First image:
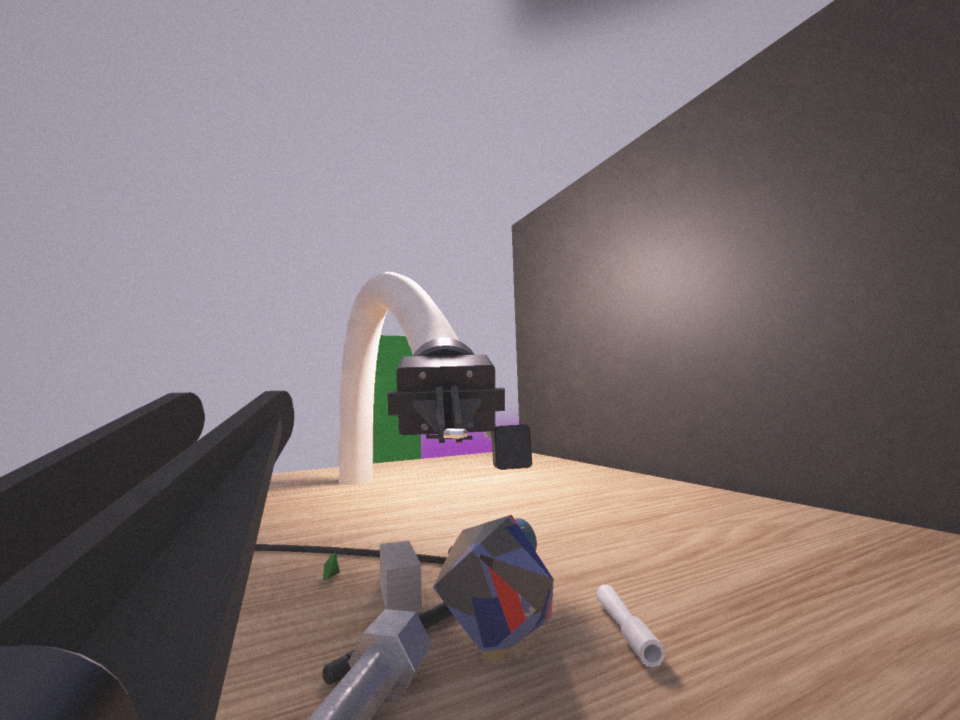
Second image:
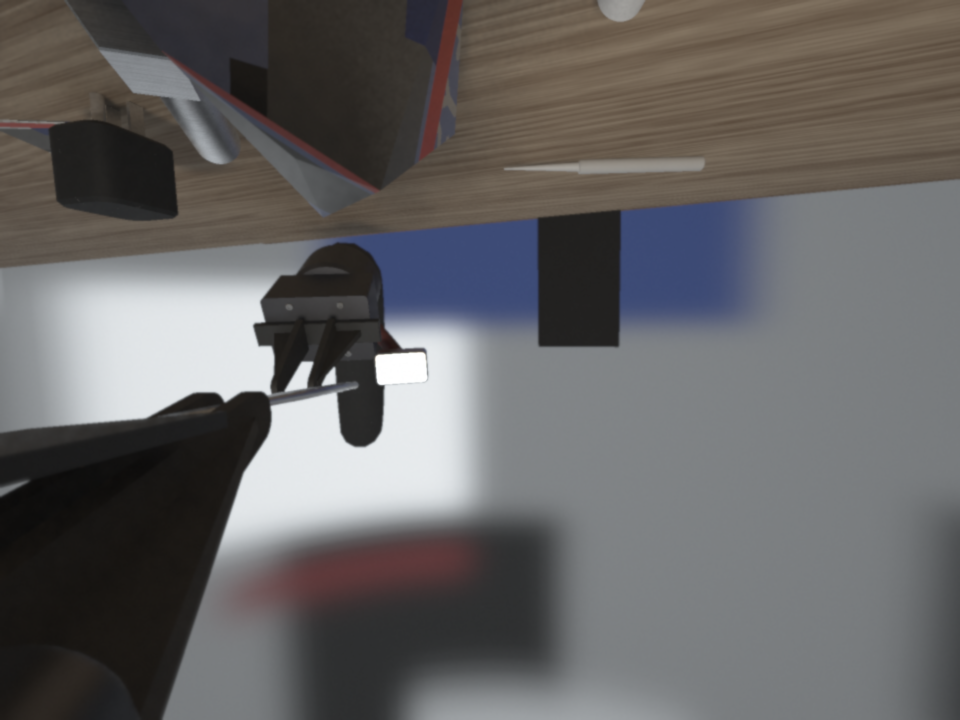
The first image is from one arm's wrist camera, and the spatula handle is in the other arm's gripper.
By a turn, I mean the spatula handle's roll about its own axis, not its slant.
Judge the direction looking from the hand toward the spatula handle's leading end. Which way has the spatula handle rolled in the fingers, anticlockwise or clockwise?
Anticlockwise
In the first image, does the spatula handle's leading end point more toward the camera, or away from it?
Toward
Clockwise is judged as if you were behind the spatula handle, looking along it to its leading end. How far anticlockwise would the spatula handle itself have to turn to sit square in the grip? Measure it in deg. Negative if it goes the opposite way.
-4
